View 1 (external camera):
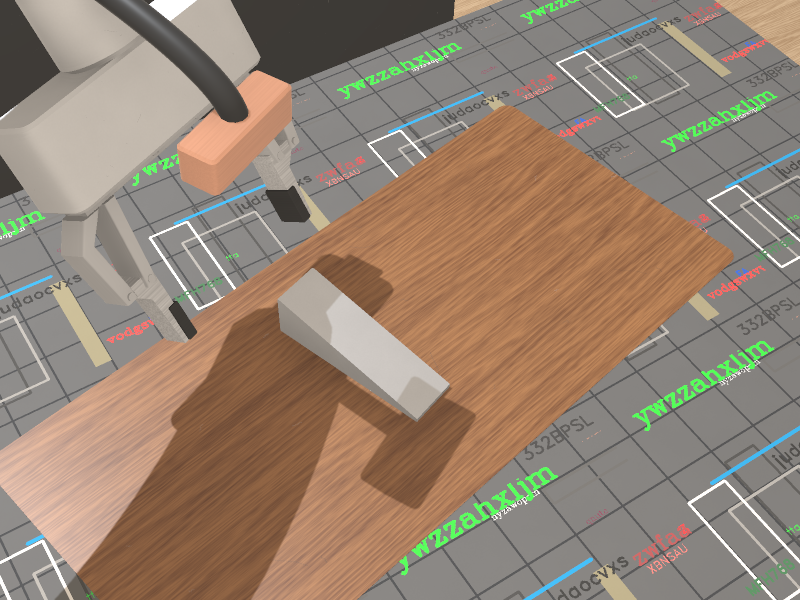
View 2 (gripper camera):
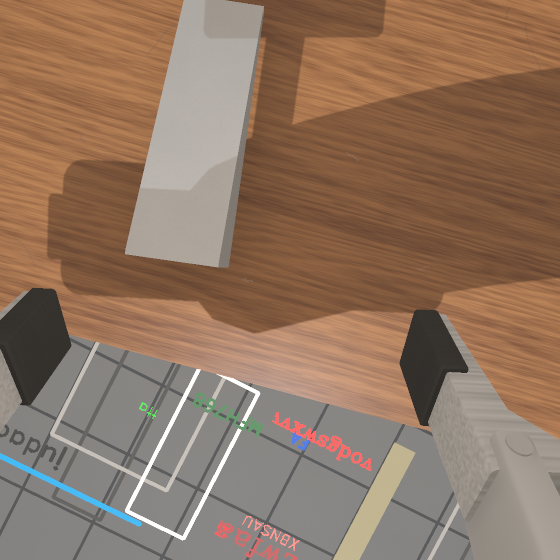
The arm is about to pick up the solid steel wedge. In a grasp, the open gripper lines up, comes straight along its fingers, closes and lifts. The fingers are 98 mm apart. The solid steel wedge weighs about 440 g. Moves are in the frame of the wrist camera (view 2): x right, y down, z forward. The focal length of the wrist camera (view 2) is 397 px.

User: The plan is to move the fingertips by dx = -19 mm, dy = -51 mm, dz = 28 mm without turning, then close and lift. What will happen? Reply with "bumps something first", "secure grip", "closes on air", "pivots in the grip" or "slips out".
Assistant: secure grip
